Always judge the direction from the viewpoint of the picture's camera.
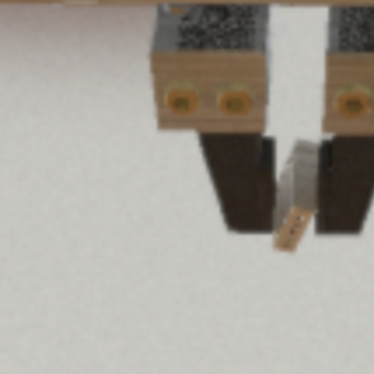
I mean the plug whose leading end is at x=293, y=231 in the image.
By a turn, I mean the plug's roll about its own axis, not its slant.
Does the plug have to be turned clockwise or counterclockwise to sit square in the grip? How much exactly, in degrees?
Counterclockwise, 16°

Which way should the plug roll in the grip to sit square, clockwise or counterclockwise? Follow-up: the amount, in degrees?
Counterclockwise, 16°
